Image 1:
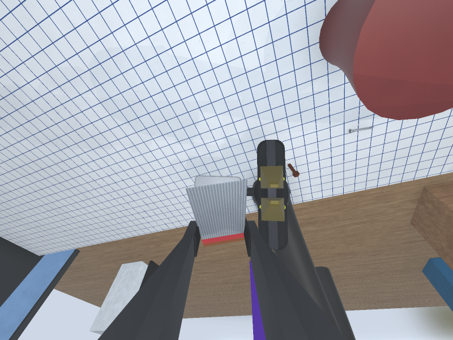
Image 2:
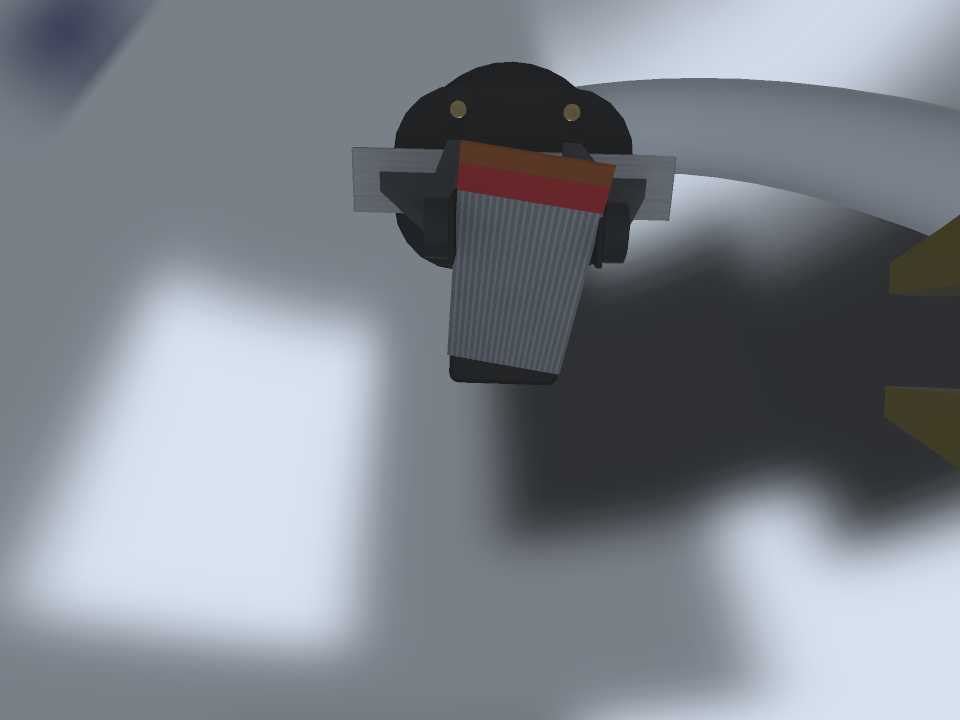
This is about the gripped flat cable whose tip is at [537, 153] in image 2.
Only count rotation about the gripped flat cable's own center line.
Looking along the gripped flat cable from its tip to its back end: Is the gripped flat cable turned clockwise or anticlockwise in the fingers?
clockwise
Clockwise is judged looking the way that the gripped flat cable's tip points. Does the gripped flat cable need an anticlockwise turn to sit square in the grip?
no
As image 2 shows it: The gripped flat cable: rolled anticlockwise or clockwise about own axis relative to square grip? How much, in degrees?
clockwise, 7.8°
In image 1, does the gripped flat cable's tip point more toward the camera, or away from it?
away
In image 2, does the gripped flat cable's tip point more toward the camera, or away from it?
toward
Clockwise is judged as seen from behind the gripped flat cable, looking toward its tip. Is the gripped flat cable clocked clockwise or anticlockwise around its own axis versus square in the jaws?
anticlockwise
